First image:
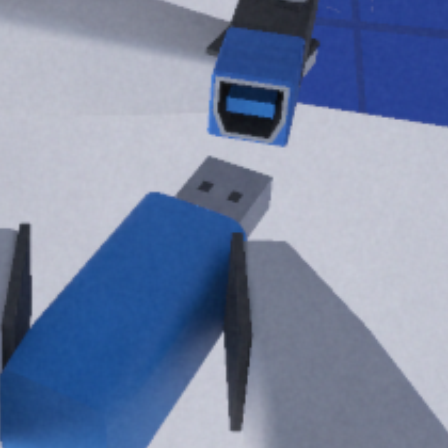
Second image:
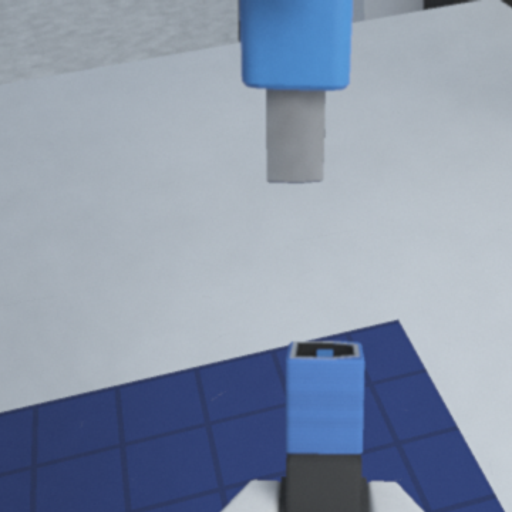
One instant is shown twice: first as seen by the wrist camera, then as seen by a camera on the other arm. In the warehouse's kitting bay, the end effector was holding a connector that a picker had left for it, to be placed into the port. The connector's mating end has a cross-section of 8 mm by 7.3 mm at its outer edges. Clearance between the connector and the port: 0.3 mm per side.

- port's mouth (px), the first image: [249, 110]
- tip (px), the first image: [238, 190]
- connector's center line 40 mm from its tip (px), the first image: [55, 431]
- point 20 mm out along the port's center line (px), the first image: [224, 198]
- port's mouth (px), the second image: [325, 350]
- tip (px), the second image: [296, 175]
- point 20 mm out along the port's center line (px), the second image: [326, 203]
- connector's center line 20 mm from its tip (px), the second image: [297, 13]
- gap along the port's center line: 24 mm
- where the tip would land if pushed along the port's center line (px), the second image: [295, 346]
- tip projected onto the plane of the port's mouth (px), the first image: [266, 86]

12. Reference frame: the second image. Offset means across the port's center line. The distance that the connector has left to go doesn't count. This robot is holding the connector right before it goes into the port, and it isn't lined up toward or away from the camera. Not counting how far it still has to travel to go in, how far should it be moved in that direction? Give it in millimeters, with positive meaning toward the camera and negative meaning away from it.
+2 mm

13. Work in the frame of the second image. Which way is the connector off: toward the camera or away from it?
Away from the camera, 2 mm.

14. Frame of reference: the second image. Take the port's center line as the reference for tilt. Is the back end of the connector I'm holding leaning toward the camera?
Yes.
